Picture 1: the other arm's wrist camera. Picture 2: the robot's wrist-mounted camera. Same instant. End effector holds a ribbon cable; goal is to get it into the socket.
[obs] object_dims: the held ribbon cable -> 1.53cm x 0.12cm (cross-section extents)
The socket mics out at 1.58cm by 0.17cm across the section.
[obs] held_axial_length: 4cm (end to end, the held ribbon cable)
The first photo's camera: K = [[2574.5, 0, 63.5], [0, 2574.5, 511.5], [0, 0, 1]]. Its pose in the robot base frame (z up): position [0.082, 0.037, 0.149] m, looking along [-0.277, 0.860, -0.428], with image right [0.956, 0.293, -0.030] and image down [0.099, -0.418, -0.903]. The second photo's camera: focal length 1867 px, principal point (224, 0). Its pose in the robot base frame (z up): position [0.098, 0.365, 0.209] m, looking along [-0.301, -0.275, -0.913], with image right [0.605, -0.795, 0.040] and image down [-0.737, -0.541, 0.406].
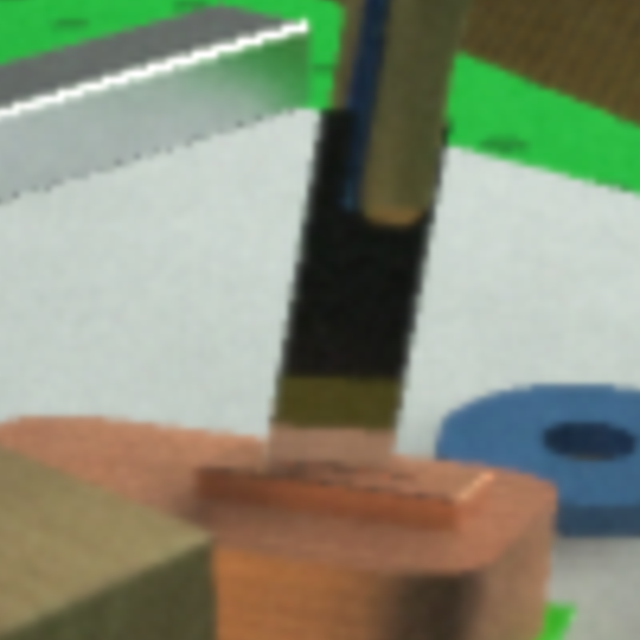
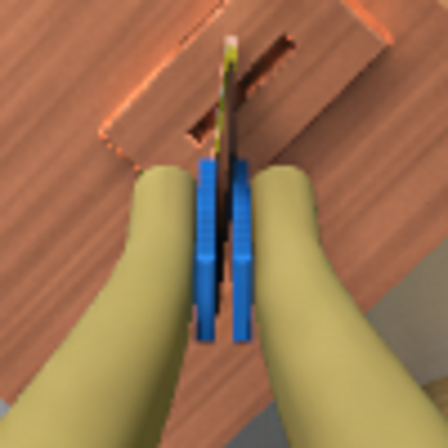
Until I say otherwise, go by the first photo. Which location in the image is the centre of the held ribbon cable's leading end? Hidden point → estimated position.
(328, 460)
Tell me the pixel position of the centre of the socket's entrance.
(345, 468)
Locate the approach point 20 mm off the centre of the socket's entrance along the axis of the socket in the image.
(358, 295)
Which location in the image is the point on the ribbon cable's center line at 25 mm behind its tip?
(363, 249)
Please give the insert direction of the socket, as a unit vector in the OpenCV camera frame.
[-0.05, 0.97, 0.24]
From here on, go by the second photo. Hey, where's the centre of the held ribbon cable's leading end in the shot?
(224, 103)
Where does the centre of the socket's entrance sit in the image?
(241, 91)
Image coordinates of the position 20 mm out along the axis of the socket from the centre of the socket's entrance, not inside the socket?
(219, 154)
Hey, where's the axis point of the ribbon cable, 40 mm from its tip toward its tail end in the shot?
(224, 233)
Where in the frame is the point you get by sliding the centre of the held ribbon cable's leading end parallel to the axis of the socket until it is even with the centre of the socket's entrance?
(224, 102)
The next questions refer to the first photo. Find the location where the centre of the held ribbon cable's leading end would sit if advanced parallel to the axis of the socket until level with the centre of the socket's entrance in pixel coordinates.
(327, 464)
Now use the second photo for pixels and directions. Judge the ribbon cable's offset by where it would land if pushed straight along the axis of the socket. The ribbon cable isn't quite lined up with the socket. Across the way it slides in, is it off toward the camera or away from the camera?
away
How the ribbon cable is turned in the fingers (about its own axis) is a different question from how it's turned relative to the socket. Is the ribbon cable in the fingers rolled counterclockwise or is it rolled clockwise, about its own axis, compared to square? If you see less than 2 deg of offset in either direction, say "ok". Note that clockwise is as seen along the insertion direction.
clockwise
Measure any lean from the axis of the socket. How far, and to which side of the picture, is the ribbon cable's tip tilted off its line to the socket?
6° to the left
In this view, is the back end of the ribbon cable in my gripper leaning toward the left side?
No
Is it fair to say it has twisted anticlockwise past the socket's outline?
Yes
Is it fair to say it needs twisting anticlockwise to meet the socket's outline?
No
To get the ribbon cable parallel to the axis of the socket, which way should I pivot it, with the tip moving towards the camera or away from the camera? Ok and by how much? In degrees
towards, 4 deg
